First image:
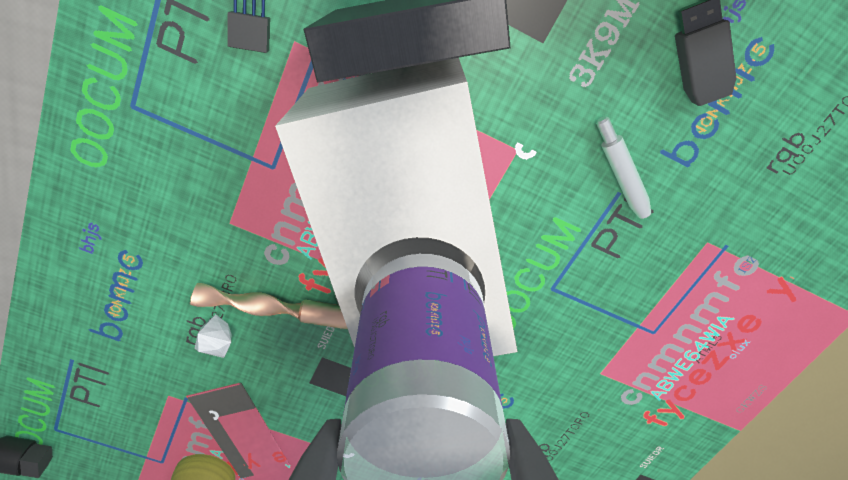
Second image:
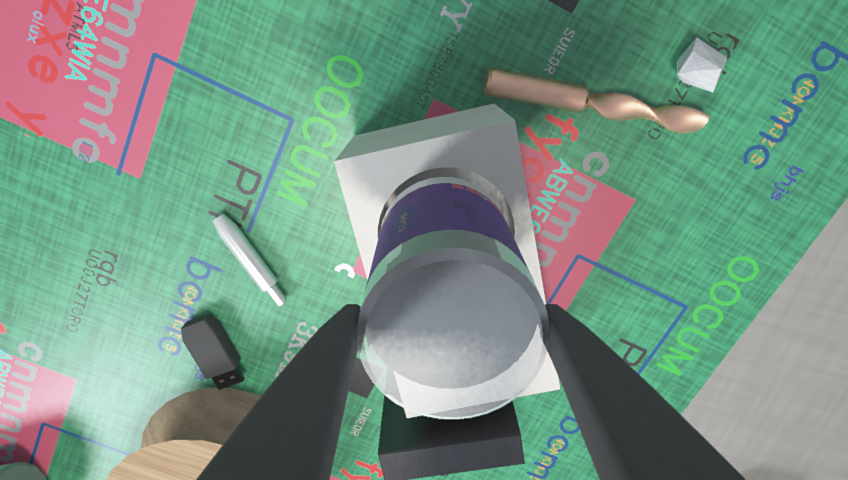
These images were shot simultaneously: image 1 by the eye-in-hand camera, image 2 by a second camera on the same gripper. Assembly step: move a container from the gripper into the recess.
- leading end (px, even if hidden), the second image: (443, 237)
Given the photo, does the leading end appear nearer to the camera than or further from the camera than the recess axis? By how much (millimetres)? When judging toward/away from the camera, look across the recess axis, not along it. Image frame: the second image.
nearer, 1 mm
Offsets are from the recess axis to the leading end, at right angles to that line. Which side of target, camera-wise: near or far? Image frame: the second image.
Near.
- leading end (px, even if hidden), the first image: (422, 303)
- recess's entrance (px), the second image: (446, 235)
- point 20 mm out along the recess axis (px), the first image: (419, 327)
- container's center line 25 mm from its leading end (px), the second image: (446, 263)
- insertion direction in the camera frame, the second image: [0.00, -0.34, 0.94]
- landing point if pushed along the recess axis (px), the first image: (422, 297)
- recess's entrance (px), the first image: (419, 295)
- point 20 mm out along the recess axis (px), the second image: (448, 255)
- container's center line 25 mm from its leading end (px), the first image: (423, 346)
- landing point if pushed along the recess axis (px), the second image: (443, 233)
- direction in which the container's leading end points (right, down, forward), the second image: [0.00, -0.34, 0.94]
